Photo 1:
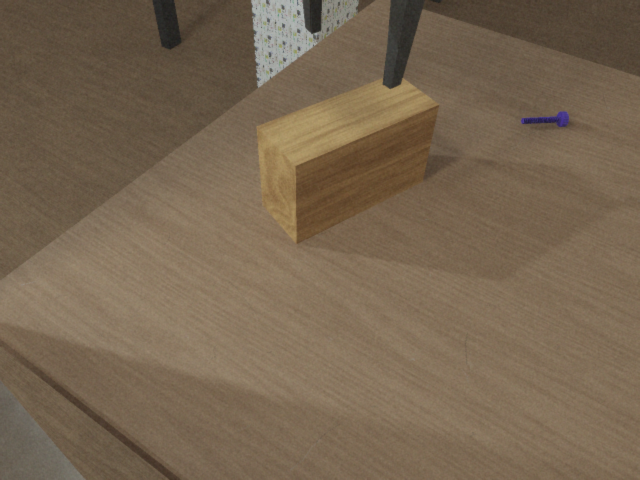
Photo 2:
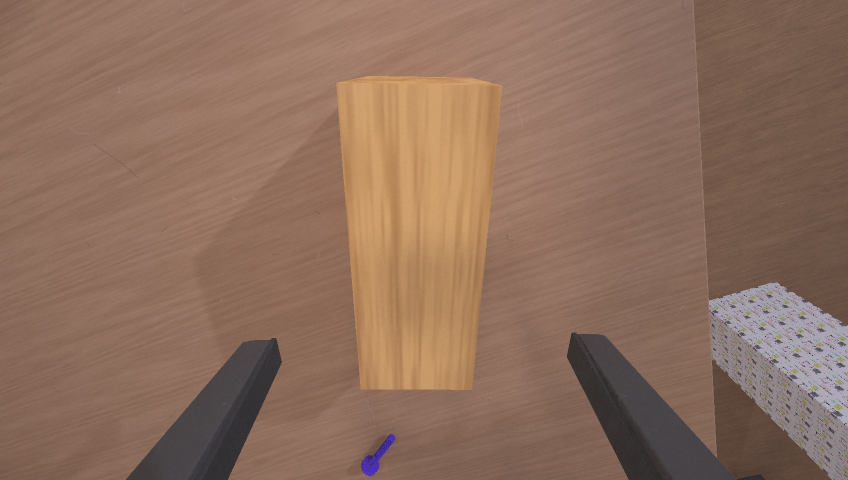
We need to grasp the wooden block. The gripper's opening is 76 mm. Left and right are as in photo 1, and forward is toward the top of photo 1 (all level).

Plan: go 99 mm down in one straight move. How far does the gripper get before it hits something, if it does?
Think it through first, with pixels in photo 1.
Path of the gripper's tip: (350, 56) to (342, 168)
Height above the table: 126 mm to 27 mm
Nothing is in the way.
Answer: All the way
